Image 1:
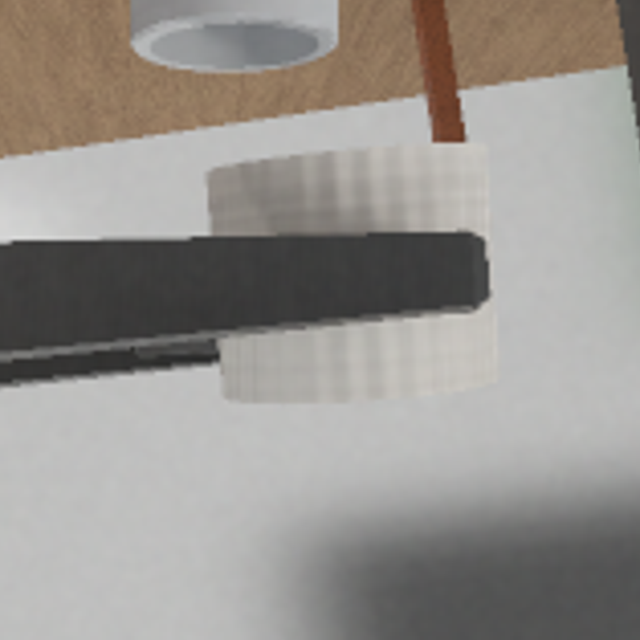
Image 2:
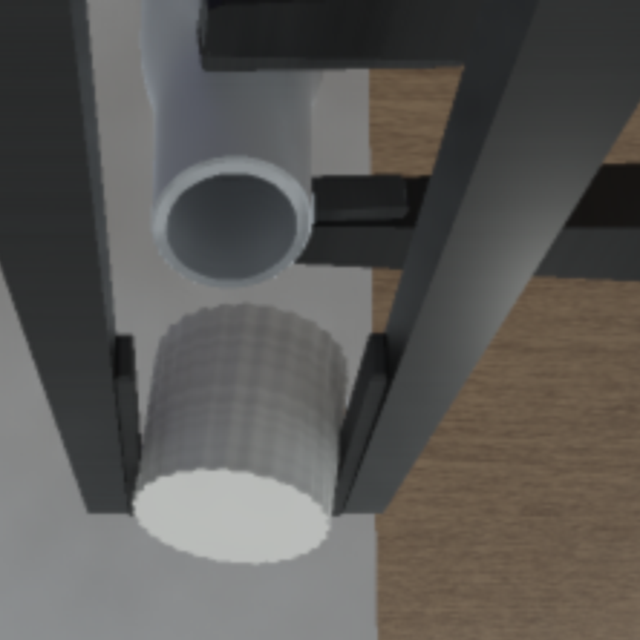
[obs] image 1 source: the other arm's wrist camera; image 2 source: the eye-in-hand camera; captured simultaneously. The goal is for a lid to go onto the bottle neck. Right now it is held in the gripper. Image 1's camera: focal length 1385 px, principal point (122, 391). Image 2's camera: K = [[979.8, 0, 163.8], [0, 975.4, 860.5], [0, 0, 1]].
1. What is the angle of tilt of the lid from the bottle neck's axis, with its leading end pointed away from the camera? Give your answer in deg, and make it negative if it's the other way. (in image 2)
-4
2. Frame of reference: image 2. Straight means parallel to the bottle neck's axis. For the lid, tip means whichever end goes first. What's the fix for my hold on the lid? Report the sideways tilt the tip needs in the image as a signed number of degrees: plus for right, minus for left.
-7°
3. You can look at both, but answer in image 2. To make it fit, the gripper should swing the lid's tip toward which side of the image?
Left
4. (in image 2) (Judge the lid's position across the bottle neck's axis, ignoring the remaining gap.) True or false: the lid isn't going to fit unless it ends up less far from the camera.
True
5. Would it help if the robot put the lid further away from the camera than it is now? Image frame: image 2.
No
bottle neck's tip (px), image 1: (234, 47)
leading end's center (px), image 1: (343, 159)
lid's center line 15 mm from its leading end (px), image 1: (354, 316)
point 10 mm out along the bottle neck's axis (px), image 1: (234, 148)
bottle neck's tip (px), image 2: (231, 230)
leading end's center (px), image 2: (251, 369)
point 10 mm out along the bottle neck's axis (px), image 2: (230, 298)
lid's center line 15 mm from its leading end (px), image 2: (237, 472)
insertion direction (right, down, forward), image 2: [0.03, -0.98, 0.18]
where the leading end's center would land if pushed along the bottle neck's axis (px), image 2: (252, 292)
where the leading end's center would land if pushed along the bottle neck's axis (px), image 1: (343, 34)
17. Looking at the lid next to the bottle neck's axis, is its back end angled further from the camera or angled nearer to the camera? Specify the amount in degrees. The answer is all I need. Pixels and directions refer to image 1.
7° further
